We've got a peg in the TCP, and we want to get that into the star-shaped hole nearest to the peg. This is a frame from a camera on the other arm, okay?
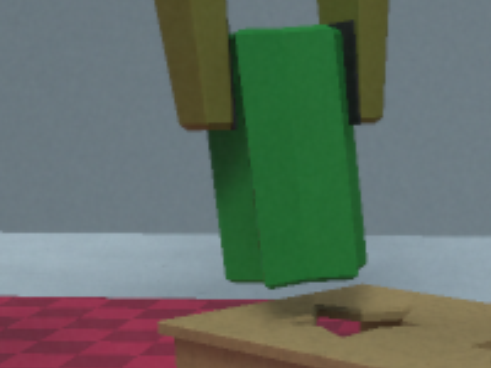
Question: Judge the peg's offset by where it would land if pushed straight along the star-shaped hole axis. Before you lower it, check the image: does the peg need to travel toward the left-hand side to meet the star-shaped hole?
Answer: No

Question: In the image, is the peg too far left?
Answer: Yes

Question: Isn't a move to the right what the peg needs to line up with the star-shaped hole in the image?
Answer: Yes

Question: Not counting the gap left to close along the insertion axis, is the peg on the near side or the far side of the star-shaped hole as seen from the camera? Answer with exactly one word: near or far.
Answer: far

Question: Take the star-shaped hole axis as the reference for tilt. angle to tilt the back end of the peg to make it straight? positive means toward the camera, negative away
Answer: +1.8°

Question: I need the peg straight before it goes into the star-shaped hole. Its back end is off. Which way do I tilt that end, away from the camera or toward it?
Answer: Toward the camera.

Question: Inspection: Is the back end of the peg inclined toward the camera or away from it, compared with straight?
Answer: The back end is inclined 1.8° away from the camera.

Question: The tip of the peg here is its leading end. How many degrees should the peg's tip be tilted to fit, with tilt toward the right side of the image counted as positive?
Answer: -4.7°
